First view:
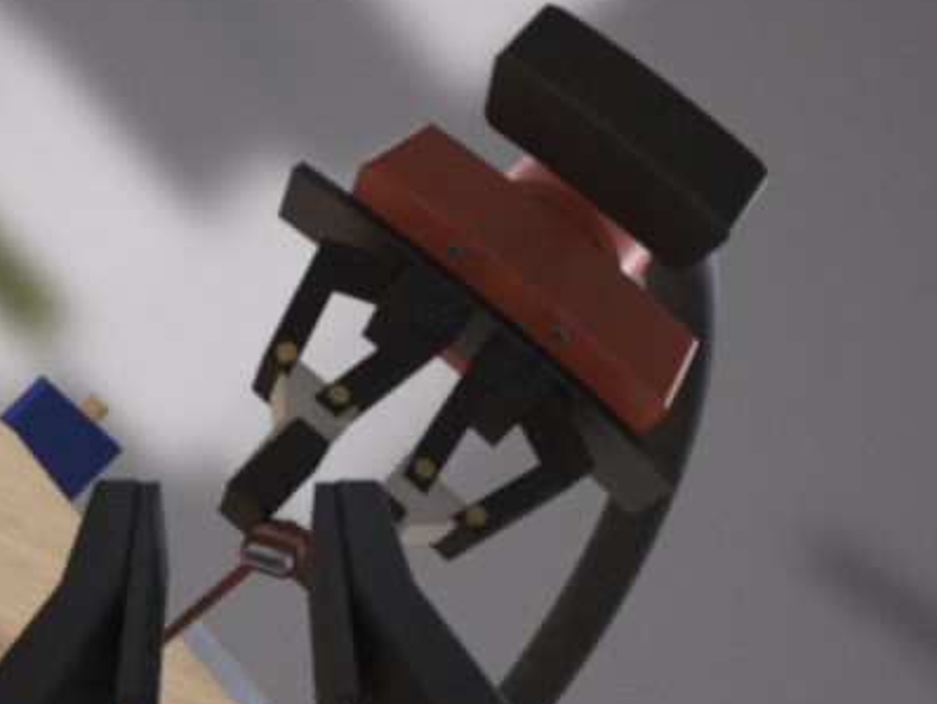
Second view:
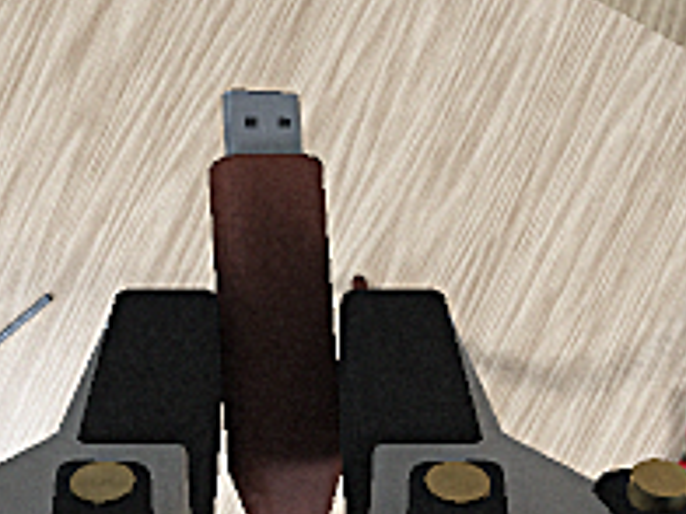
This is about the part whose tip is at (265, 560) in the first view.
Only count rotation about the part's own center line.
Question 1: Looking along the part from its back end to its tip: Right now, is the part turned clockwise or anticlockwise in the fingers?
clockwise
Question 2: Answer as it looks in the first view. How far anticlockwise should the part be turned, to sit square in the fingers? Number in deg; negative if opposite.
-24
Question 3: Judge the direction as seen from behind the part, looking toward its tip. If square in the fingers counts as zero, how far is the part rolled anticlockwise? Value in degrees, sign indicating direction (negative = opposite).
-24
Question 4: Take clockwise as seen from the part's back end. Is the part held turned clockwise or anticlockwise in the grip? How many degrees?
clockwise, 24°
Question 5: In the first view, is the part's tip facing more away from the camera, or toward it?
toward
